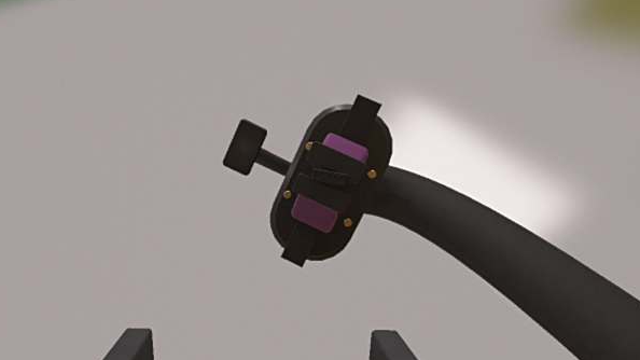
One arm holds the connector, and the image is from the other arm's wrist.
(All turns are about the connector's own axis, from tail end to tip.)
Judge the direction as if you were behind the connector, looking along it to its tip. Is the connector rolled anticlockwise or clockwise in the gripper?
clockwise

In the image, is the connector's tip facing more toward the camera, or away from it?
toward
